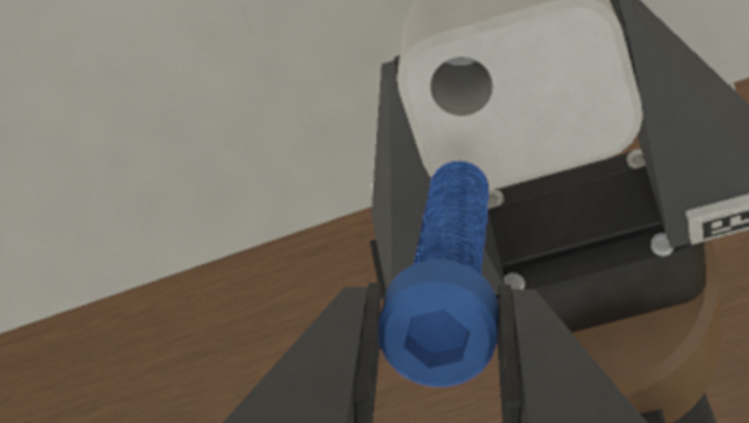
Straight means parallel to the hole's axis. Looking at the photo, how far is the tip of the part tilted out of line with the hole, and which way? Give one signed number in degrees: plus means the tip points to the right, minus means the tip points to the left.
4°
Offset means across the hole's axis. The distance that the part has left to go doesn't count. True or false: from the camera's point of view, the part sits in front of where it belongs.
False
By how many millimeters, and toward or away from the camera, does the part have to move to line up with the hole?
6.2 mm toward the camera.
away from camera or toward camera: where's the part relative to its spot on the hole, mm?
away from camera, 6.2 mm
